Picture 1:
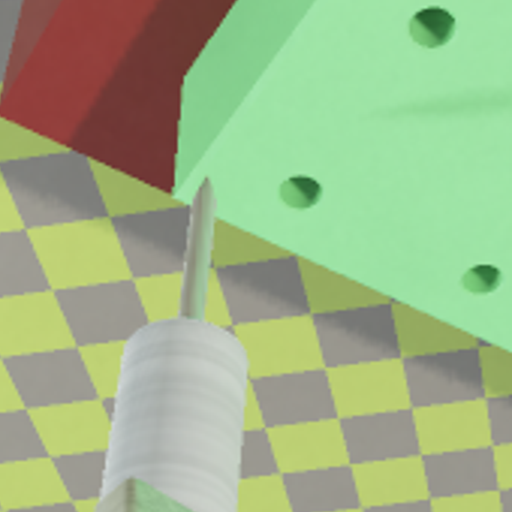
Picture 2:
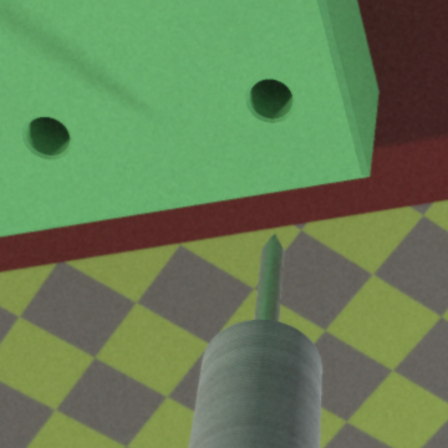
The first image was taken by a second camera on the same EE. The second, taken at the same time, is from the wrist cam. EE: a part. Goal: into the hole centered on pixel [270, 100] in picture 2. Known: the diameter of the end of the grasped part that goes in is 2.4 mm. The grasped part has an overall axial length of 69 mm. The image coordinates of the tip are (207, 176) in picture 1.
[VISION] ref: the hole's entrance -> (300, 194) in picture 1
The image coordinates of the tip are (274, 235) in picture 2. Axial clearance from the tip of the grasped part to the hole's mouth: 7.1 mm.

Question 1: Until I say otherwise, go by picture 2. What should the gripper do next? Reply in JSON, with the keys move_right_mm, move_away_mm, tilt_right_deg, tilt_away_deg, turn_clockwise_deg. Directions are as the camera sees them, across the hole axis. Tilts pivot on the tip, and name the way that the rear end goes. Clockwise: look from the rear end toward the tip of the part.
{"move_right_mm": -3.6, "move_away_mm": -11.8, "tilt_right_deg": -3, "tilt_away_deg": 1, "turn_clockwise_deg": 0}
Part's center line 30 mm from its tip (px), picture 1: (179, 412)
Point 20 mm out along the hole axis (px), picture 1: (302, 326)
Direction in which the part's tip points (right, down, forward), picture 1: [-0.01, -0.74, 0.67]
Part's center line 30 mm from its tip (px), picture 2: (258, 407)
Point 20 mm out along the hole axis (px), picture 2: (247, 192)
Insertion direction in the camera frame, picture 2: [-0.03, -0.56, 0.83]
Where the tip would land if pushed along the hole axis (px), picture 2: (281, 202)
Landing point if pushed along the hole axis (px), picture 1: (210, 133)
